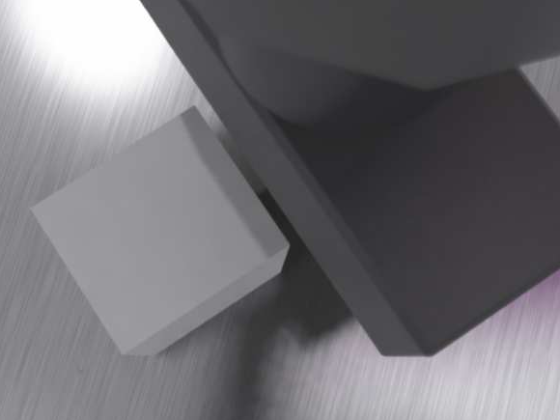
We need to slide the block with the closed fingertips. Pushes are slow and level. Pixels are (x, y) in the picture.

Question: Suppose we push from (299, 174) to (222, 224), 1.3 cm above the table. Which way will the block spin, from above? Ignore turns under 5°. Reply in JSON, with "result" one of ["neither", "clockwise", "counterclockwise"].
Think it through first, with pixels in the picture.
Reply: In the picture, it goes mostly left.
The center of mass is at (172, 244). Projected to the push's height, it's at (177, 252).
The push's line passes through the center of mass.
Pushing left, through the center of mass, slides it with almost no turn.
Answer: {"result": "neither"}
